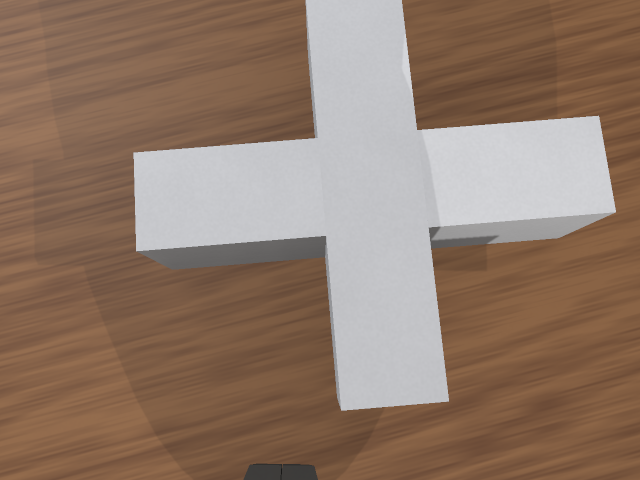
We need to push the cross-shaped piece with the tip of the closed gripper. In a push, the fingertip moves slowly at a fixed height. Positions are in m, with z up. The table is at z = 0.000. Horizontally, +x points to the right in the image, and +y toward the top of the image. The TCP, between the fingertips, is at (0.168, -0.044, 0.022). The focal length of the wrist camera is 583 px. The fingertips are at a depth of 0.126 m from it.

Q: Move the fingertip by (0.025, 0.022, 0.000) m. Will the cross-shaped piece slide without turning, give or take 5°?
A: No

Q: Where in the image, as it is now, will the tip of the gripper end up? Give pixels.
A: (397, 368)
